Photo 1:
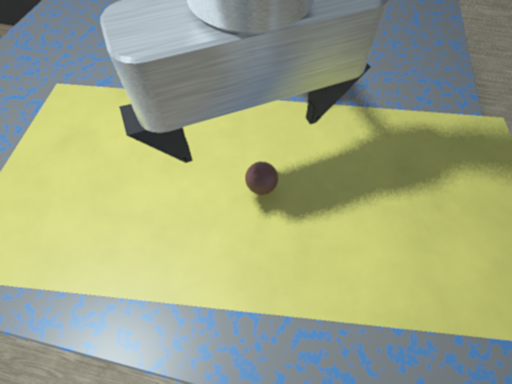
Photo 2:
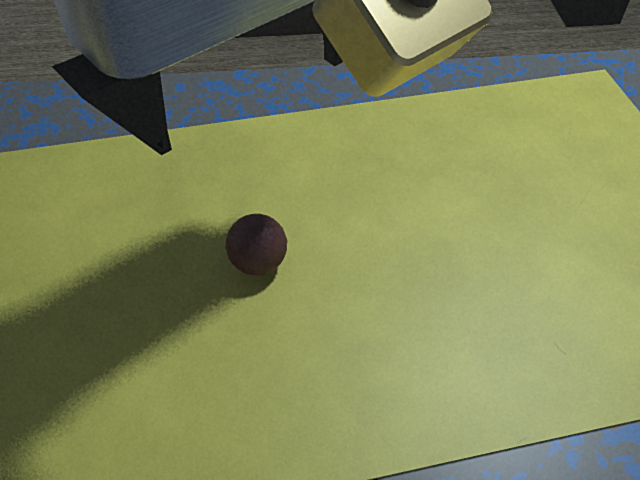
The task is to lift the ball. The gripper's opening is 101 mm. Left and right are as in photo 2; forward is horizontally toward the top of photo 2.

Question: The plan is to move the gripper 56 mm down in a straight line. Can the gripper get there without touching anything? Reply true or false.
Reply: true
